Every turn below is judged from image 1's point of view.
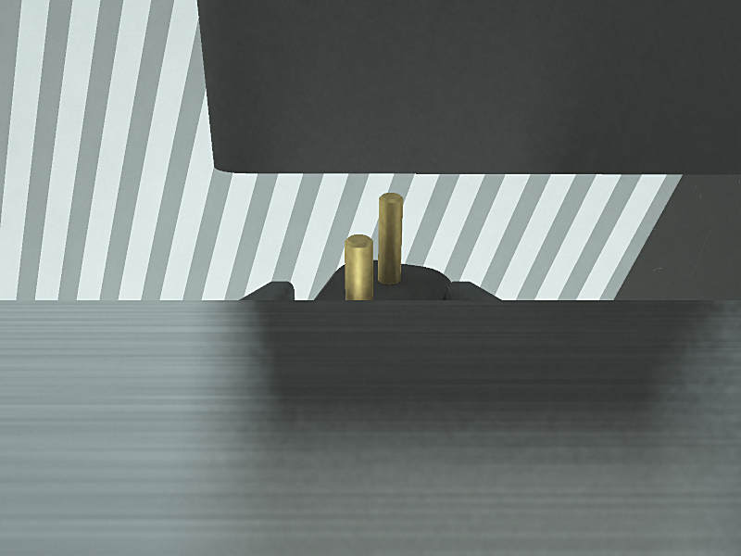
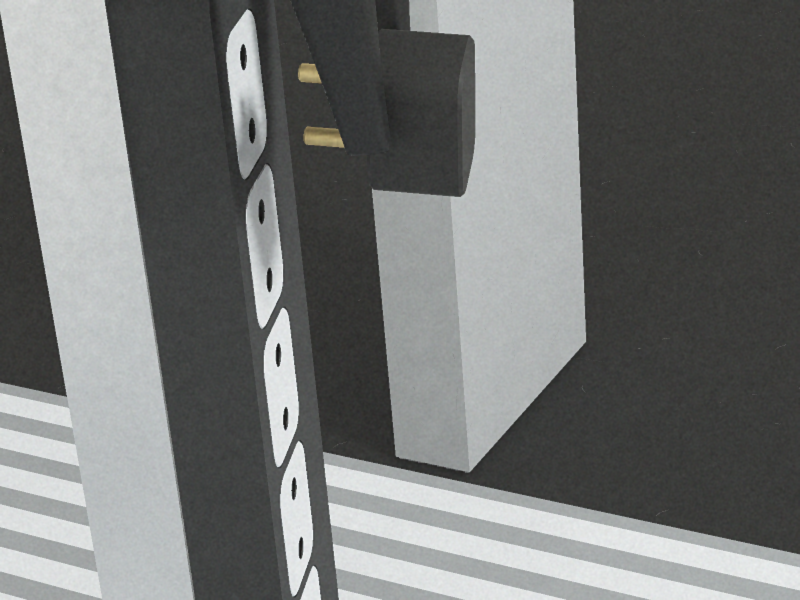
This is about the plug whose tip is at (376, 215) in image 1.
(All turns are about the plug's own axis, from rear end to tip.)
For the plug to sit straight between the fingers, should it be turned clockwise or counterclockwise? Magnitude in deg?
Counterclockwise, 17°
